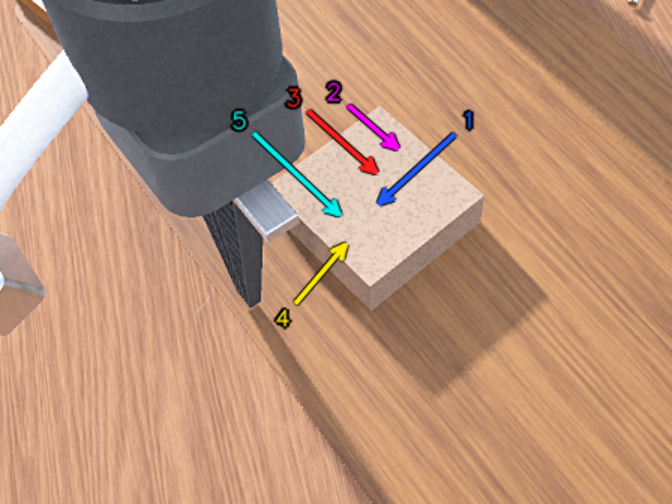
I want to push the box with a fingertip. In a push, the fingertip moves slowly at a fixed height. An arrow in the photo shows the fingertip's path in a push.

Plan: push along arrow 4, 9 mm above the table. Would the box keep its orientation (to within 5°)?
Yes.
